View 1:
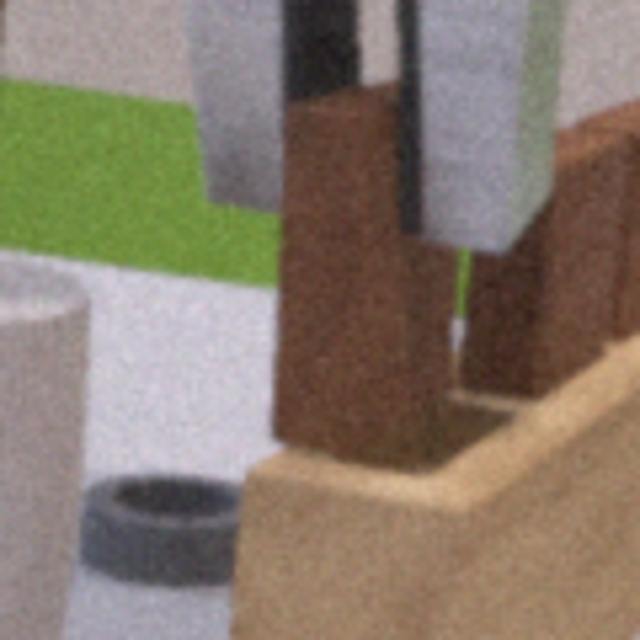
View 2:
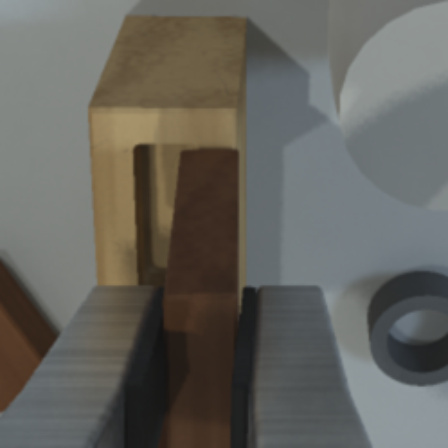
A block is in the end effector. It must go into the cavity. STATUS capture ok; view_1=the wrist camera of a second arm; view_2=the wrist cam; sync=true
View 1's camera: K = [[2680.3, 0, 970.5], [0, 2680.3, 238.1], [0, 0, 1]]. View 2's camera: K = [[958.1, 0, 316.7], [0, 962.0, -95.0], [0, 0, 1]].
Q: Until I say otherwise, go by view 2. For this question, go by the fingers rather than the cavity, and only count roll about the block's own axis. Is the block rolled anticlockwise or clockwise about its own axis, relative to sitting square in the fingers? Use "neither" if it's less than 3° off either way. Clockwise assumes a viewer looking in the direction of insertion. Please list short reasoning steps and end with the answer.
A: Across its leading end, its midline runs from [185, 226] to [236, 225]
Square in the fingers, that would run from [185, 226] to [236, 225]
So it's rolled about 0°
Answer: neither
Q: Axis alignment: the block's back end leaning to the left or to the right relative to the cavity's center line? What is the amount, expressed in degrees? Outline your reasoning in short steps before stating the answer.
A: Leading end at [210, 225]
30 mm back along its center line: [203, 370]
If it were straight, that would be at [191, 369]
The difference has a component of 11.2 px to the right
At about 7.81 px/mm, that's 11.2 / 7.81 = 1.4 mm
Its back end leans asin(1.4 / 30) = 3° that way, so its leading end points to the left
Answer: 3° right
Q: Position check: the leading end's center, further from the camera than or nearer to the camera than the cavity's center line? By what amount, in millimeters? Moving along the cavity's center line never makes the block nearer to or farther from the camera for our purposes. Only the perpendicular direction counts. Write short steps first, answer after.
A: View 2: leading end at [210, 225], cavity at [168, 225]
View 1: leading end at [364, 418], cavity at [428, 435]
Let g be the gap along the axis, d the offset away from view 2's camera, and s the offset to the right in view 2
s ≈ 6.6 mm
In view 2 it looks -1.1 mm out along the axis: 0.59 g + 0.81 d - 0.03 s = -1.1
In view 1 it looks 1.2 mm out along the axis: 0.96 g + 0.24 d + 0.13 s = 1.2
Solving: g = 0.8 mm, d = -1.7 mm
Answer: 1.7 mm nearer
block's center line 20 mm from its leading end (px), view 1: [375, 226]
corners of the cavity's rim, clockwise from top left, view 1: [324, 460], [431, 396], [523, 412], [426, 479]
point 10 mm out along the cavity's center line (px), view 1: [439, 341]
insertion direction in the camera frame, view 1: [-0.14, 0.97, 0.18]
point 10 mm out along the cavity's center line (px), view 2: [160, 267]
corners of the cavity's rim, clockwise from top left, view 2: [132, 143], [200, 143], [202, 303], [138, 303]
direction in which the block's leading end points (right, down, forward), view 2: [-0.07, -0.30, 0.95]
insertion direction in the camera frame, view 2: [-0.03, -0.29, 0.96]
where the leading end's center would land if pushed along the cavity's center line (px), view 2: [211, 222]
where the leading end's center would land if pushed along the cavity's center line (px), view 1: [364, 425]
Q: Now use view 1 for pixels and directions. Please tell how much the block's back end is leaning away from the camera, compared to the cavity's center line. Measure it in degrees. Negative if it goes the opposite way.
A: +1
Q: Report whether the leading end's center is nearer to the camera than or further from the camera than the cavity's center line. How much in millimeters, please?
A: 1.7 mm further
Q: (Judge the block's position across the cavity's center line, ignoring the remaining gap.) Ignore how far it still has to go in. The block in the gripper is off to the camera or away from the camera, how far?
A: Away from the camera, 1.7 mm.
